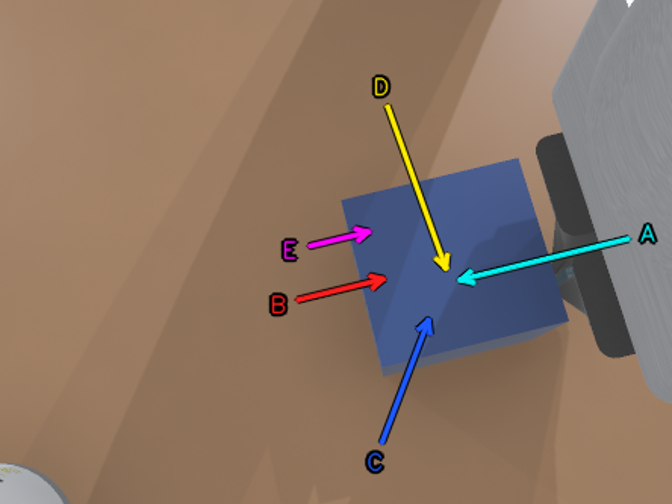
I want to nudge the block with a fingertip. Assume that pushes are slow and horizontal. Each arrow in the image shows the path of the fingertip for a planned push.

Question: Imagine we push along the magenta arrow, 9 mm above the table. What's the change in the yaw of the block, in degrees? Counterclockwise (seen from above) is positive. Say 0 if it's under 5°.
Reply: -12
